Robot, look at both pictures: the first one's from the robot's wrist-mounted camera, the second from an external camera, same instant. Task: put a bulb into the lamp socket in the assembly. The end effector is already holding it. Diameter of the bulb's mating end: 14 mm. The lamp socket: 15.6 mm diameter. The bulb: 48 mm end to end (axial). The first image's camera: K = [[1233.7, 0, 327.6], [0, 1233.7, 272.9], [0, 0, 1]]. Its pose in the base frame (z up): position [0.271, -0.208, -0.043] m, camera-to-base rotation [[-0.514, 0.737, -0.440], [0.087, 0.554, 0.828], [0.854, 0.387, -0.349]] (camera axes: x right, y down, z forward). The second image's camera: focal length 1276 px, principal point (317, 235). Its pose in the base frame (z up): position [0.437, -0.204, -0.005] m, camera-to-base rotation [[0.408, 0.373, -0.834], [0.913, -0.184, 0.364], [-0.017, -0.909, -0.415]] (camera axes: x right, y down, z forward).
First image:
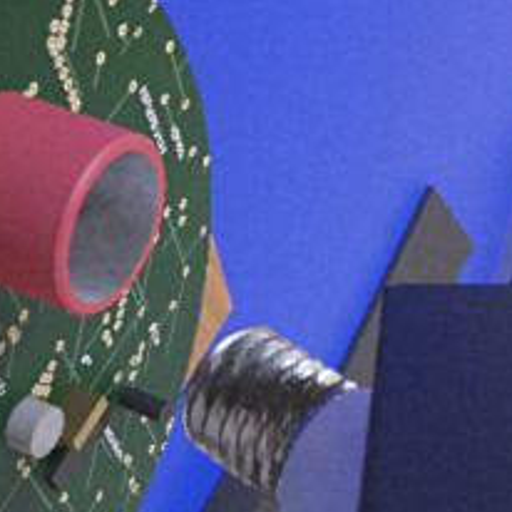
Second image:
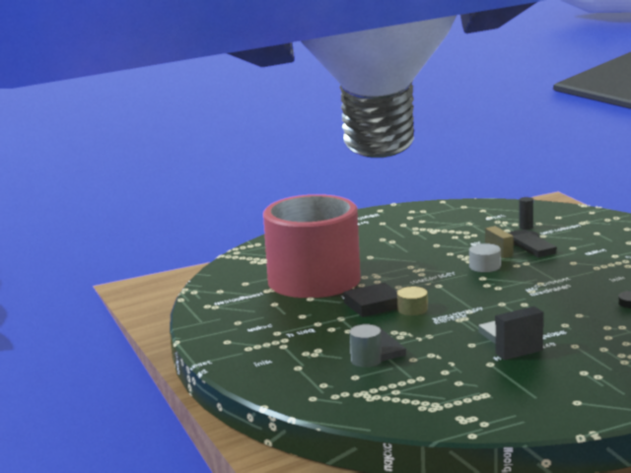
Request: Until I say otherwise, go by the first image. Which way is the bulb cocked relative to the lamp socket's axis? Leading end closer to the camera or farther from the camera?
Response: Farther
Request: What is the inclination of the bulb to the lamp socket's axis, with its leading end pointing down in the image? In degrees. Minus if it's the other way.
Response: -10
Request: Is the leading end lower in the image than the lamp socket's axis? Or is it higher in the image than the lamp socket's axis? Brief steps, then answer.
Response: Leading end at (228, 383), lamp socket at (115, 227)
Gap along the axis ≈ 13.2 mm
Pushed straight in, it lands at (117, 339)
Its miss has a component of 103.6 px down in the image
Scale that way ≈ 10.03 px/mm
Offset = 103.6 / 10.03 = 10.3 mm
So: Lower
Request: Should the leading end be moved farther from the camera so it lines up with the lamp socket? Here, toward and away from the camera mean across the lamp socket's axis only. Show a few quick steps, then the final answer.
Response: The first image: leading end at (228, 383), lamp socket at (115, 227)
The second image: leading end at (379, 139), lamp socket at (310, 208)
Let g be the gap along the axis, d the offset away from the first image's camera, and s the offset downward in the first image
s ≈ 10.3 mm
In the first image it looks 15.8 mm out along the axis: 0.88 g + 0.47 d - 0.02 s = 15.8
In the second image it looks 14.0 mm across the axis (right is positive): 0.67 d + 0.74 s = 14.0
Solving: g = 13.1 mm, d = 9.5 mm
So: No
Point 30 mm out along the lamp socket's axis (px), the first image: (398, 331)
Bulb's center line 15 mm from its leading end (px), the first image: (338, 460)
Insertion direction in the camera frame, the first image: [-0.89, -0.32, 0.31]
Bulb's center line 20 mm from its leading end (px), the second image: (374, 48)
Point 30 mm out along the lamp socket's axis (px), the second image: (301, 57)
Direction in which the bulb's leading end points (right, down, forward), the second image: [0.07, 0.80, 0.60]
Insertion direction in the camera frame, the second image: [0.05, 0.94, 0.34]
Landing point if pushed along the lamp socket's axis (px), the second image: (381, 204)
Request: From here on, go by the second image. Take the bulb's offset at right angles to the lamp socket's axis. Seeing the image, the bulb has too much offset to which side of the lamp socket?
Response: The right
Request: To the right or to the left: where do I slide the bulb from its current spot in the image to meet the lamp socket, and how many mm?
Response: To the left, 14.0 mm
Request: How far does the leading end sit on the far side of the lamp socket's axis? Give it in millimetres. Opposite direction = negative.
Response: 0.5
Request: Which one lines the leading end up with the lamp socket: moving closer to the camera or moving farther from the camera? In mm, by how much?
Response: Closer, 0.5 mm
